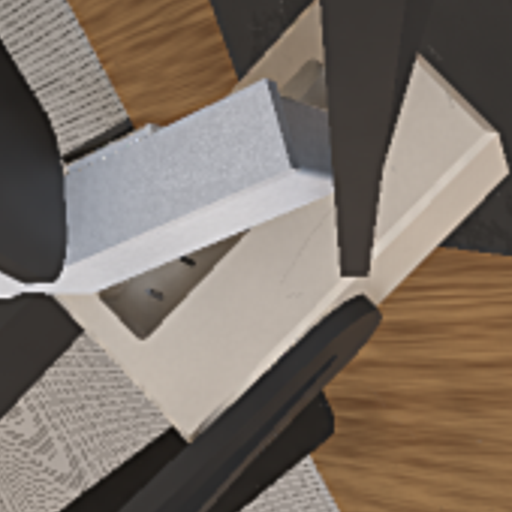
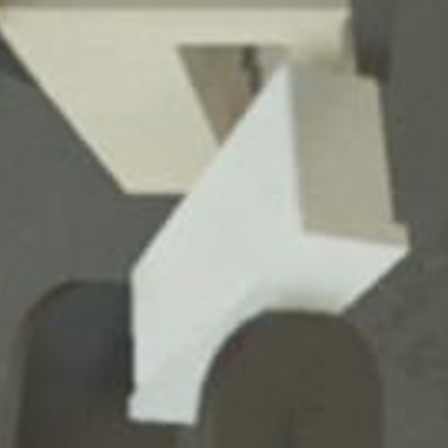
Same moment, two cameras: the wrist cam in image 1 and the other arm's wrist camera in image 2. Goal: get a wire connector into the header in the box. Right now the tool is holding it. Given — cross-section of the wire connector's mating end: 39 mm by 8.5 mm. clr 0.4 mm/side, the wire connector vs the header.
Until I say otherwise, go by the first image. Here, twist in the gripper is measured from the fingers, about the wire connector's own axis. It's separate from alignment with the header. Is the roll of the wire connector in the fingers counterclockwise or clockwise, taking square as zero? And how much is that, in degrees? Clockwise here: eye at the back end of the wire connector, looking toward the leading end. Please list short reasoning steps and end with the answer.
Across its leading end, its midline runs from (193,173) to (212,243)
Square in the fingers, that would run from (201,171) to (204,245)
So it's rolled about 16° counterclockwise
=> Counterclockwise, 16°
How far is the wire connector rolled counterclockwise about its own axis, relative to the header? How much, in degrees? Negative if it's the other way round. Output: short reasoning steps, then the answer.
Across its leading end, its midline runs from (193,173) to (212,243)
Matched to the header, that would run from (180,184) to (225,233)
So it's rolled about 29° clockwise
=> -29
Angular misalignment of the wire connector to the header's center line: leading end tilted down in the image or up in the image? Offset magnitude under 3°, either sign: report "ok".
Up
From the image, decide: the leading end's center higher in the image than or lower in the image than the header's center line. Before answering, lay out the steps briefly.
Leading end at (203,208), header at (225,202)
Gap along the axis ≈ 6.8 mm
Pushed straight in, it lands at (221,220)
Its miss has a component of 17.4 px down in the image
Scale that way ≈ 8.22 px/mm
Offset = 17.4 / 8.22 = 2.1 mm
=> Lower
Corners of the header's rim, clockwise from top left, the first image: (313,54), (365,107), (142,344), (93,292)
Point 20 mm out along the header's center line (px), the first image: (167,162)
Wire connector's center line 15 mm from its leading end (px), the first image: (123,197)
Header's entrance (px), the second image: (255,120)
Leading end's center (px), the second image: (240,186)
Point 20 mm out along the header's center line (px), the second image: (253,332)
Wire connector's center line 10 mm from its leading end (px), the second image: (247,286)
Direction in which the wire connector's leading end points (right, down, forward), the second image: [-0.10, -0.93, 0.35]
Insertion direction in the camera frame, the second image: [0.00, -1.00, 0.10]
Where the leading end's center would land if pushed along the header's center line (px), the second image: (241,113)
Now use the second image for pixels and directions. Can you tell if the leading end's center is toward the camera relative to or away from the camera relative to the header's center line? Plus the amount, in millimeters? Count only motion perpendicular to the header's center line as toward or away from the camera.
Toward, 1.8 mm
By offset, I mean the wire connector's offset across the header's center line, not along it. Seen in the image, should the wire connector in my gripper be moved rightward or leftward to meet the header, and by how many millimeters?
Rightward, 1.3 mm
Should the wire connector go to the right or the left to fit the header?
It should go to the right.
